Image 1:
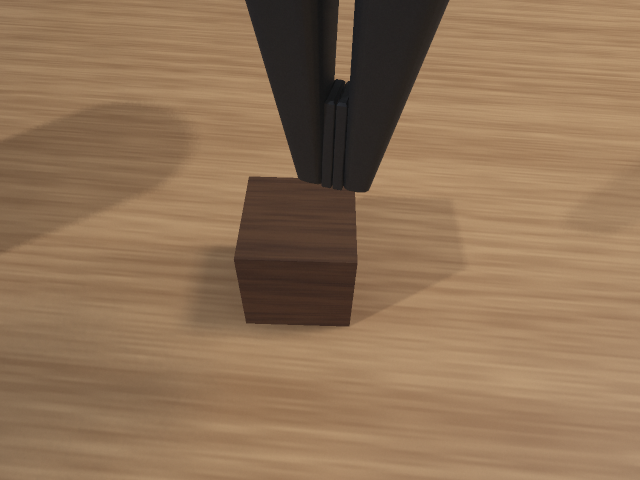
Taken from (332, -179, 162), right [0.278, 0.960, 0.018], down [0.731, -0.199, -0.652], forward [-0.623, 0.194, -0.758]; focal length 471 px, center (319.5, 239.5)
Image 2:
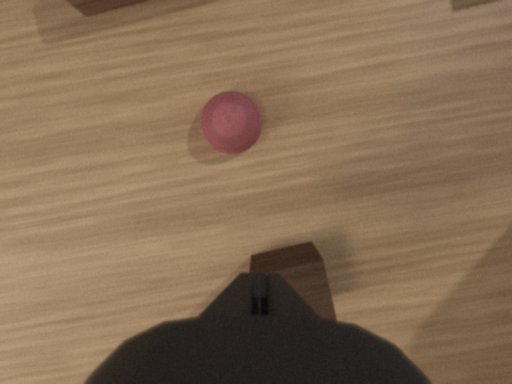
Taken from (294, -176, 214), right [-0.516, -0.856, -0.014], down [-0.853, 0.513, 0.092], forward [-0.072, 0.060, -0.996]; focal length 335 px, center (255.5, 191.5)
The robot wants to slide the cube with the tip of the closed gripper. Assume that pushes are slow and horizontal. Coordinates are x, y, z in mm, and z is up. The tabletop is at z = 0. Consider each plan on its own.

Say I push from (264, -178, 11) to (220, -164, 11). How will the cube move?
It slides, and turns clockwise by about 20° (seen from above).

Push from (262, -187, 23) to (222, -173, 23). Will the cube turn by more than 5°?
Yes

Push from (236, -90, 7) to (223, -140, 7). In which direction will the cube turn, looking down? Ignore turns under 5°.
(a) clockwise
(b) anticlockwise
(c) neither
c

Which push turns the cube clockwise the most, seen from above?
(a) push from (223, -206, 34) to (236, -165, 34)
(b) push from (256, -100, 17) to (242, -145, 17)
(b)
